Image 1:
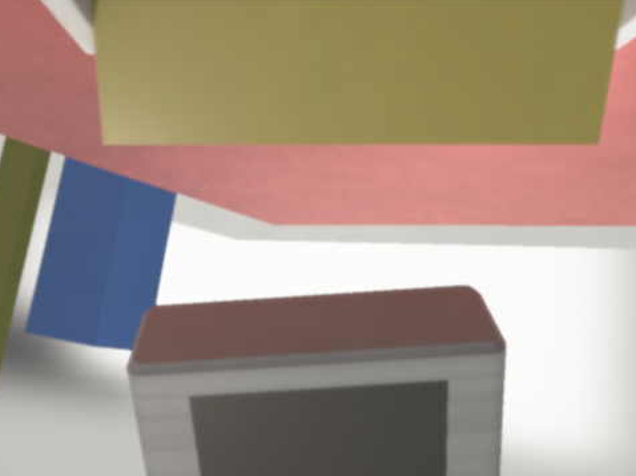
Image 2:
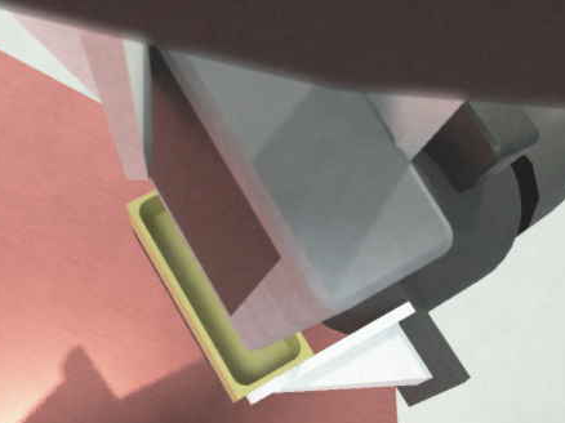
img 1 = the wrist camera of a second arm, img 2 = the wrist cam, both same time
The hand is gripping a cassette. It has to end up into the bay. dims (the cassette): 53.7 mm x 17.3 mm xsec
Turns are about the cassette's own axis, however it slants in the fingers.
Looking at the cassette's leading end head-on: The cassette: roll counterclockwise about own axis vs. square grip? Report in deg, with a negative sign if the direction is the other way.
-29.2
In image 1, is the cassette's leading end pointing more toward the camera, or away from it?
Toward
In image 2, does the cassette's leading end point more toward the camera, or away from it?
Away
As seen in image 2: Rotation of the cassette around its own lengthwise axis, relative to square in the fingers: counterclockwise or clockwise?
Counterclockwise
